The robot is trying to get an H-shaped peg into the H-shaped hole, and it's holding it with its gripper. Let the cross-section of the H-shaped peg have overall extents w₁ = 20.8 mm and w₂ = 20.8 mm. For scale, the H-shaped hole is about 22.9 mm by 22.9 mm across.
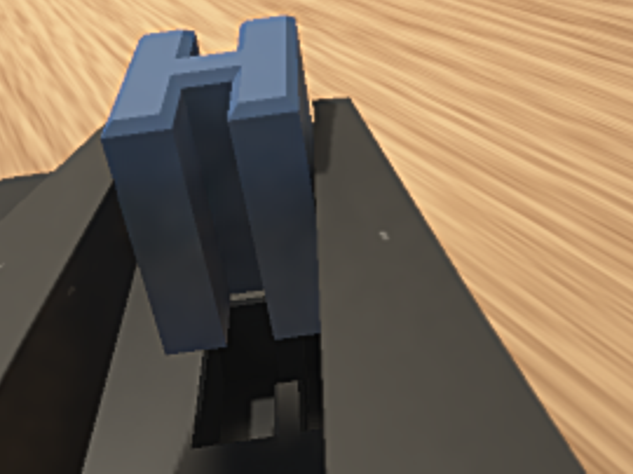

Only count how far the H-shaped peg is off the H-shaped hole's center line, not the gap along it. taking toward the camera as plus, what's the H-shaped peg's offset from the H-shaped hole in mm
-1.0 mm

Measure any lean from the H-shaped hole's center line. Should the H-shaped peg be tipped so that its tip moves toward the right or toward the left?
Its tip should move toward the left.

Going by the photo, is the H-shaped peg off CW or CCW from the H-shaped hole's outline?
It's off 2° CW.

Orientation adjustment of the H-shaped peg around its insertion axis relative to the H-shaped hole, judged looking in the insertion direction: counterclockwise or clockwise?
counterclockwise

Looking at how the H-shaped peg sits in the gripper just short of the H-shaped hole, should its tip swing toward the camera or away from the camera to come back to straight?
Its tip should swing 8° toward the camera.

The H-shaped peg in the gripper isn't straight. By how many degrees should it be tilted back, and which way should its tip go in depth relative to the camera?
8°, tip toward the camera

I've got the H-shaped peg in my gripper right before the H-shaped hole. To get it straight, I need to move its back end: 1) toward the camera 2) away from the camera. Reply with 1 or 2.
2

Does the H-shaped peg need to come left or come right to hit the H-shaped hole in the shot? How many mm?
Right, 2.9 mm

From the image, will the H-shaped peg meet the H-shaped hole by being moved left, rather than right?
No
